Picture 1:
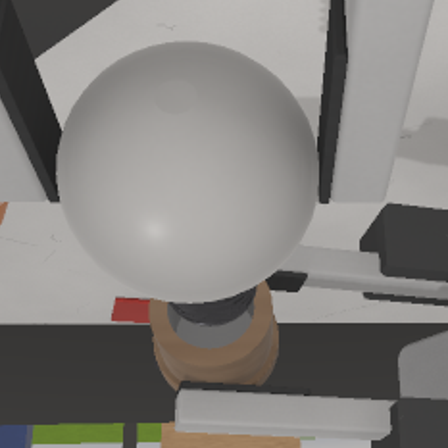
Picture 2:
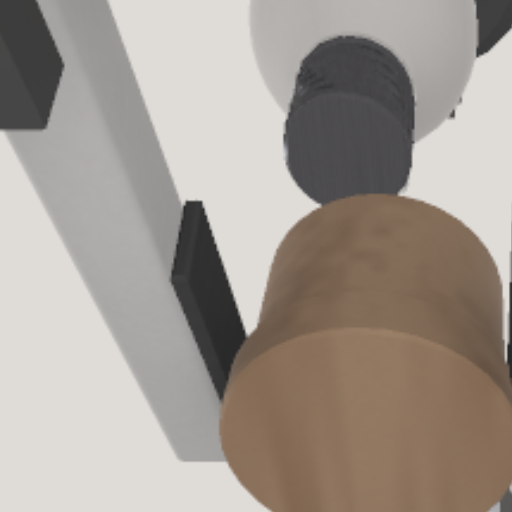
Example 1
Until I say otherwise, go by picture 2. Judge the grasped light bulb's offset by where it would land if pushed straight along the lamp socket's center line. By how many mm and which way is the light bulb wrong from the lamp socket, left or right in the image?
7 mm left
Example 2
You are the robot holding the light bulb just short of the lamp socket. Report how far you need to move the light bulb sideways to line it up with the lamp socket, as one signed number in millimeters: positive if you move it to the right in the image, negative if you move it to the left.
+7 mm
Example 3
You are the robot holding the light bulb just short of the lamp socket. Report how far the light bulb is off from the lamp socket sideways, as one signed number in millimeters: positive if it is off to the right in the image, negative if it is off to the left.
-7 mm
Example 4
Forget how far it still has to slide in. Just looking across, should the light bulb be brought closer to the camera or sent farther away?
farther away
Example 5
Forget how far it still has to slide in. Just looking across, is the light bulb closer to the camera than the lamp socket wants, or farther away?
closer
